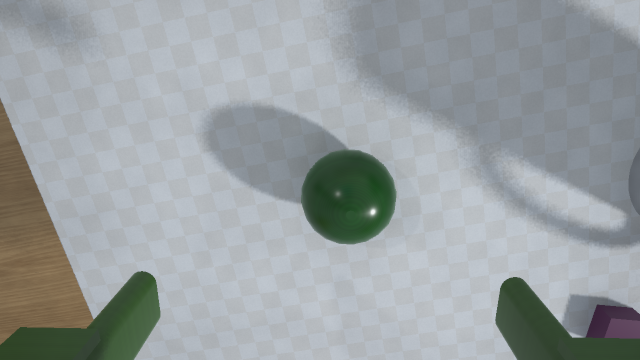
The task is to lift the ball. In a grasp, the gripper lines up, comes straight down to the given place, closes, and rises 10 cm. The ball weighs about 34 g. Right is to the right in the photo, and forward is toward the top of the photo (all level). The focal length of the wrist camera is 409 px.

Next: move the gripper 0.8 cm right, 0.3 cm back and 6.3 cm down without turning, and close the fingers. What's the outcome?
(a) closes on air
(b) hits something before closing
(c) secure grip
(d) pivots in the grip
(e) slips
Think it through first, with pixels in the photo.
Open fingertips: (234, 221) and (458, 224)
Their height above the table: 5.2 cm
Way in: clear.
Between the pads: nothing. They close 0.4 cm short of it.
Answer: a
